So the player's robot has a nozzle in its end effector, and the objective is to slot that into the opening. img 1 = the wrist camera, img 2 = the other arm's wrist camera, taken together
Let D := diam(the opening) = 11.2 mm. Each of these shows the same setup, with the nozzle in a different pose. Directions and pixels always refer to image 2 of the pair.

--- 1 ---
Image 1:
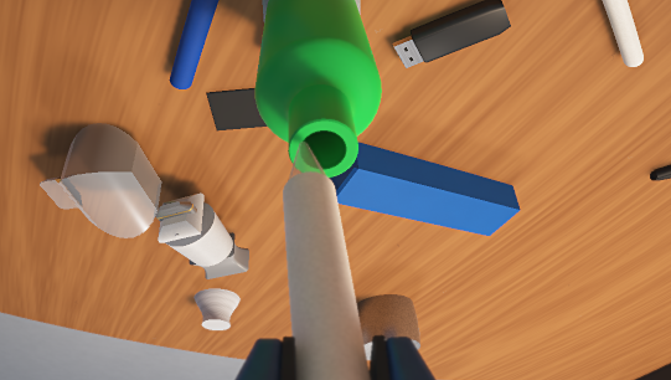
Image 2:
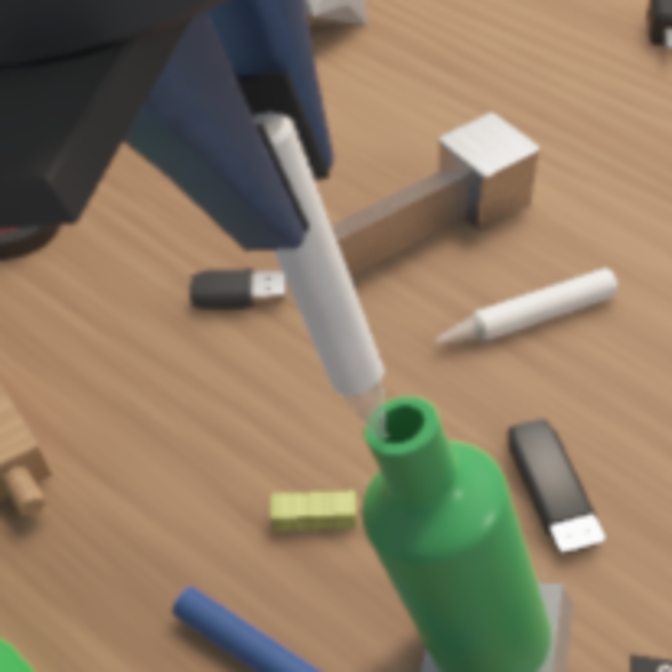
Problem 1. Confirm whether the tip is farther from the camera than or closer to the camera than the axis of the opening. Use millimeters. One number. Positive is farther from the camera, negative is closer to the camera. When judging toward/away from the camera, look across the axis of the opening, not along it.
-2.7

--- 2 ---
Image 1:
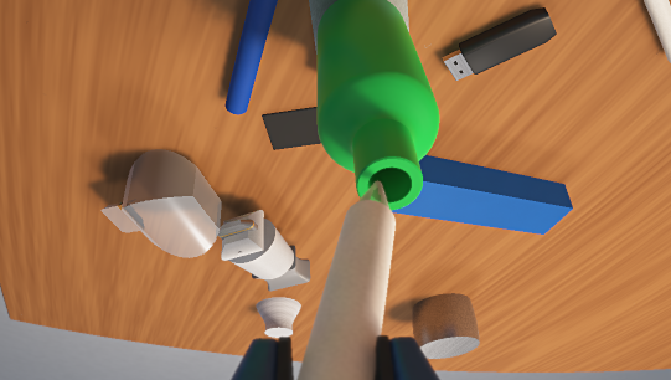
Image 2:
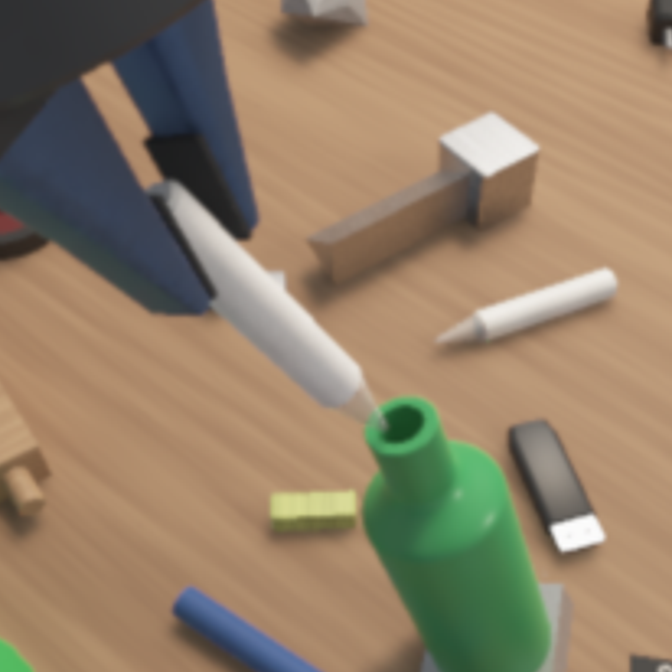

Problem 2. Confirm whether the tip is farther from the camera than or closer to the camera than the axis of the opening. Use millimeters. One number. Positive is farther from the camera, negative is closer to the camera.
-1.4

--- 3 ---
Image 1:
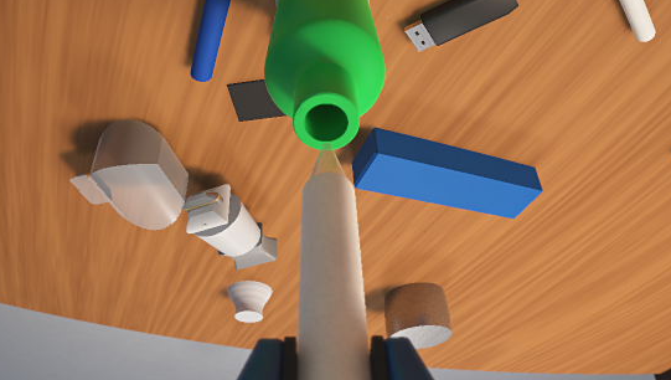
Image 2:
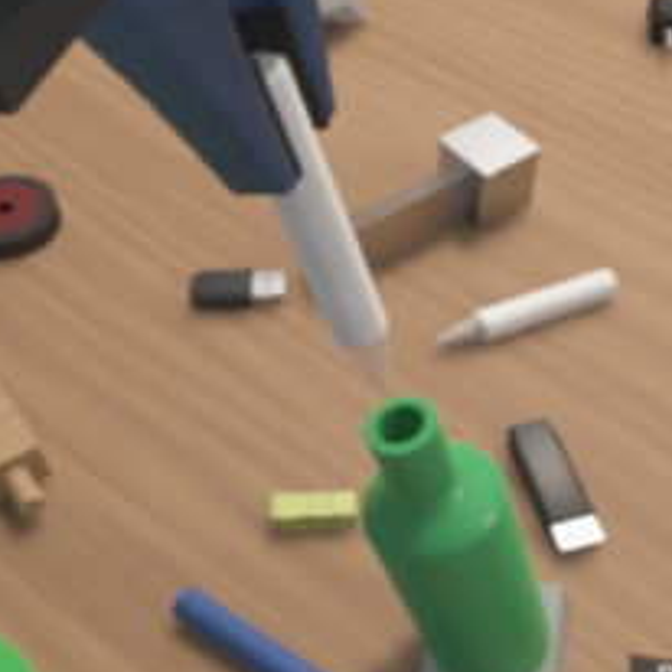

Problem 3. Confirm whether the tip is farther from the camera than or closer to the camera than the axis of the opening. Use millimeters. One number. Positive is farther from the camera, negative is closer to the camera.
0.0

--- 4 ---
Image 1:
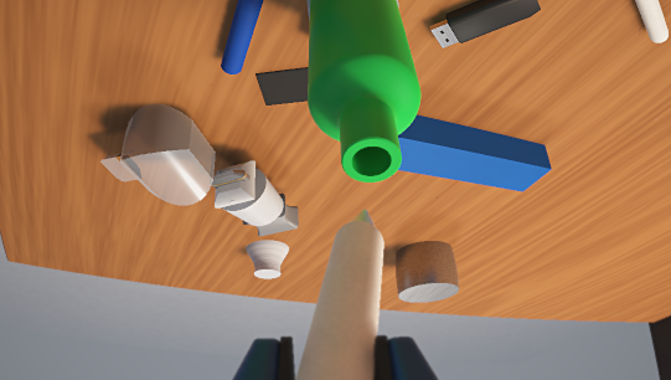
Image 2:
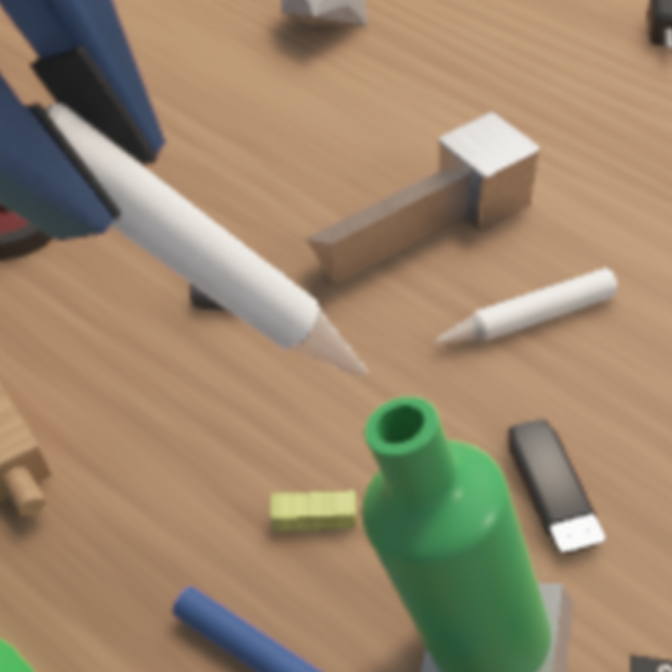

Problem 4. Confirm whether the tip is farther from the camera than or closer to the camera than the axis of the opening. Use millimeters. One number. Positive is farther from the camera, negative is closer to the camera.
-2.3

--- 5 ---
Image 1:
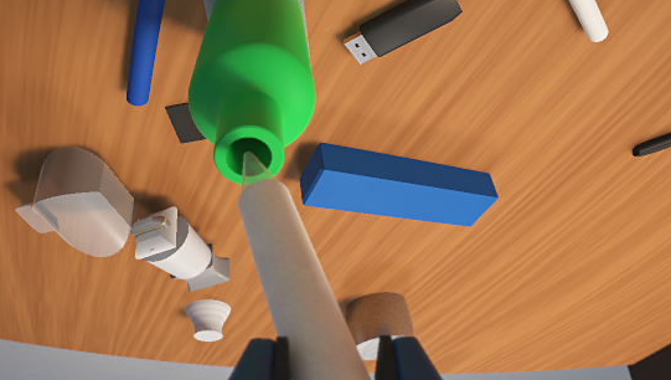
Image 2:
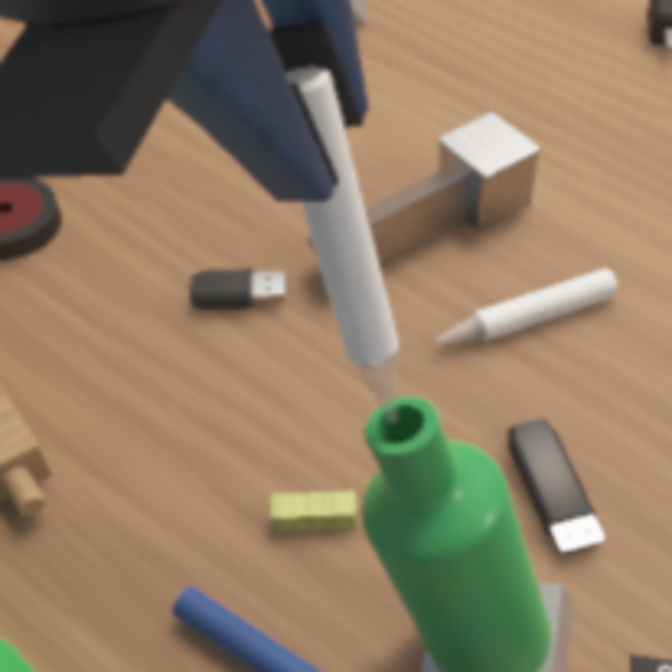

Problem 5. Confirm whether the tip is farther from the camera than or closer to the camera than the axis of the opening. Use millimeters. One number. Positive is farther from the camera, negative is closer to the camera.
0.9
